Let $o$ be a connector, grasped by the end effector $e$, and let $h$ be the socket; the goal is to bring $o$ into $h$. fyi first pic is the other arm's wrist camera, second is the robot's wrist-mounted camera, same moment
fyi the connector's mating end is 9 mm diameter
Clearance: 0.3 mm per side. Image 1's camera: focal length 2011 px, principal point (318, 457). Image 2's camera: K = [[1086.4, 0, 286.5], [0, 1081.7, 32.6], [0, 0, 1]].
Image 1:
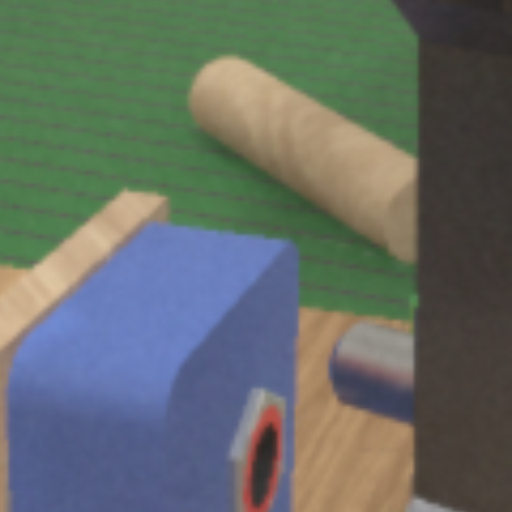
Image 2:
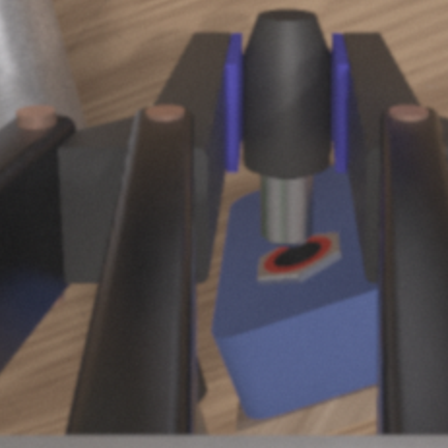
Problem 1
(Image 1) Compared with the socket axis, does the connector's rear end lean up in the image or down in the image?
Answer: Down
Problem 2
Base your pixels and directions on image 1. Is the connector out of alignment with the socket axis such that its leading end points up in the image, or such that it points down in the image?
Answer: Up
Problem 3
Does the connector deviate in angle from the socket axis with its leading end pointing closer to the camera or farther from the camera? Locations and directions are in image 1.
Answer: Farther
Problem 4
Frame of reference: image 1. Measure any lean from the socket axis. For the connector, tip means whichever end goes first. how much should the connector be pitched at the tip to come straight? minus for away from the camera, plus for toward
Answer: +18°
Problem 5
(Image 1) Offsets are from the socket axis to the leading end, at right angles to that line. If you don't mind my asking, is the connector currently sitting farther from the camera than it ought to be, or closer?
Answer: closer
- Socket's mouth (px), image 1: (263, 465)
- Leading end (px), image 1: (346, 359)
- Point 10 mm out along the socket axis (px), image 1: (351, 480)
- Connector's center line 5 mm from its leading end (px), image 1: (386, 372)
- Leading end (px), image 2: (286, 239)
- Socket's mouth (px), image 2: (297, 254)
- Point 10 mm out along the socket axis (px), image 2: (279, 206)
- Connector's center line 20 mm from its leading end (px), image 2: (286, 128)
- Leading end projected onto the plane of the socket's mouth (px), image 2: (304, 286)
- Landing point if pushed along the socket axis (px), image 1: (262, 347)
